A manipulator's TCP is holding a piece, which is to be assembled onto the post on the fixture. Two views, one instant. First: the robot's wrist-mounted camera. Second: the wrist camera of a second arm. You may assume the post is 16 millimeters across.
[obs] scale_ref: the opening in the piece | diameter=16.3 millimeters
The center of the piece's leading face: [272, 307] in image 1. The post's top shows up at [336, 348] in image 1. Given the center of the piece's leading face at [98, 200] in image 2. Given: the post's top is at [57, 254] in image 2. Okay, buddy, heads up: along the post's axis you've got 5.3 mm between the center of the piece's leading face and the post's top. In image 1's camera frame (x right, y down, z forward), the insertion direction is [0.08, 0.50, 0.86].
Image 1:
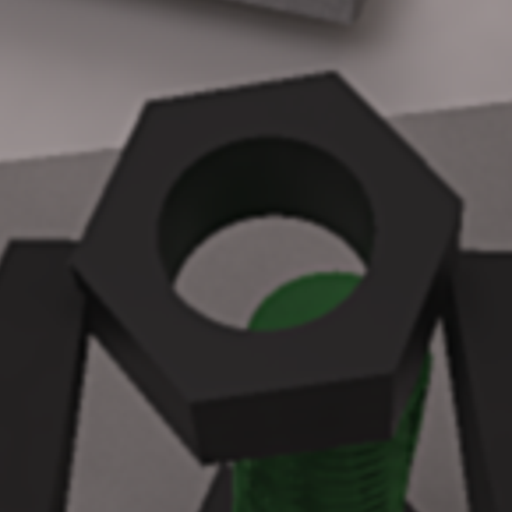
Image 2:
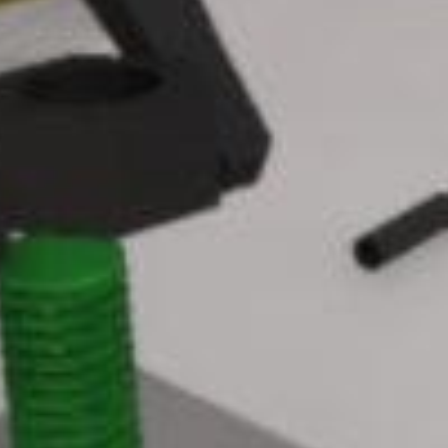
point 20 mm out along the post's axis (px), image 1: [352, 217]
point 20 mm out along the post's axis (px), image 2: [41, 91]
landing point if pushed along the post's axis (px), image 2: [102, 242]
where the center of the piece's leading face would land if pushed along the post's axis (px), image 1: [270, 339]

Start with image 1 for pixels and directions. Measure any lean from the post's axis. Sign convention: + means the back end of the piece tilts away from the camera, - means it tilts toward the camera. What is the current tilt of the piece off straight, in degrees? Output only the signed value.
-5.4

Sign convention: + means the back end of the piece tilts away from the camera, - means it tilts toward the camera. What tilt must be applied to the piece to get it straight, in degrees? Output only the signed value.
+5.4

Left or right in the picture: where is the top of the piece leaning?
Left

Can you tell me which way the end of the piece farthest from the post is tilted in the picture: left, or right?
Left

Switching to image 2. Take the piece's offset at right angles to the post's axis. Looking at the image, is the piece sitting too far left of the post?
No

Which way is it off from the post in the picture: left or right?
Right
